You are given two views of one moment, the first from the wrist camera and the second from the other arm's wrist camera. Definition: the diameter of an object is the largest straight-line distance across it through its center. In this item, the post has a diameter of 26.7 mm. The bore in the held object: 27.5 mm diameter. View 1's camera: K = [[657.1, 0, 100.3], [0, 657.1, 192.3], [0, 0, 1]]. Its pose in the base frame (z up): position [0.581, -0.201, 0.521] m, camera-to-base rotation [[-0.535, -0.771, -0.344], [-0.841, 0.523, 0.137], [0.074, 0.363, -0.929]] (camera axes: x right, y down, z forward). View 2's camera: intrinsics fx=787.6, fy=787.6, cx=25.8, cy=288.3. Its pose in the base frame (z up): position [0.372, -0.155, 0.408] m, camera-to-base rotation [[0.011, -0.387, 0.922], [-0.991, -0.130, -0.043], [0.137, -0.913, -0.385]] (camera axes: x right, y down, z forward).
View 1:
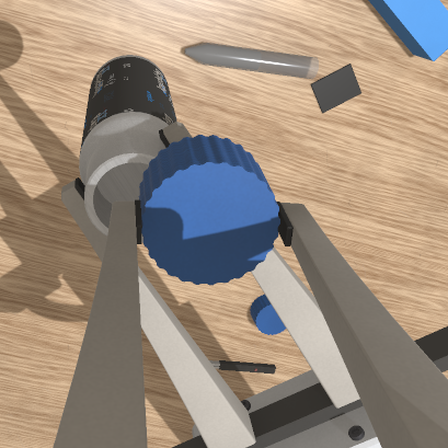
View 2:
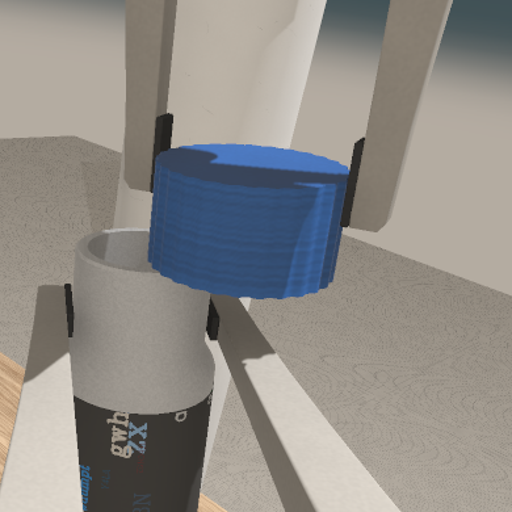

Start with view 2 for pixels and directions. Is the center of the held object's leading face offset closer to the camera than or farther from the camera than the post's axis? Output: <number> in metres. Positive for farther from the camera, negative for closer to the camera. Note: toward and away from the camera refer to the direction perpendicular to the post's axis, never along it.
-0.0039

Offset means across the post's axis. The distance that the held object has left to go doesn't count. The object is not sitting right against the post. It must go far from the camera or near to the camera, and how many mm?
Far from the camera, by 3.9 mm.

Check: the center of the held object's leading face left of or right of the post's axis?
Right

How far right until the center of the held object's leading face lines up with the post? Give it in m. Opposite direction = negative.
-0.0175

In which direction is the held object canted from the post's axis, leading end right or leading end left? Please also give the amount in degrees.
0°

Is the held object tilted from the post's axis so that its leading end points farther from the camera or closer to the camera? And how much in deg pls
0°
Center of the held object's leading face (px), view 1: (201, 193)
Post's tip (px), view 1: (133, 200)
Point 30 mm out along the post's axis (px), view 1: (136, 257)
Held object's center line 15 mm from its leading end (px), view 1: (208, 219)
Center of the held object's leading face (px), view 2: (238, 263)
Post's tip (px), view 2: (144, 248)
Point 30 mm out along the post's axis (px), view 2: (157, 89)
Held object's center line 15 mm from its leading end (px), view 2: (248, 184)
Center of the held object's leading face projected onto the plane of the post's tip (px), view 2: (238, 264)
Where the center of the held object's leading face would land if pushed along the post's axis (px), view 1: (201, 193)
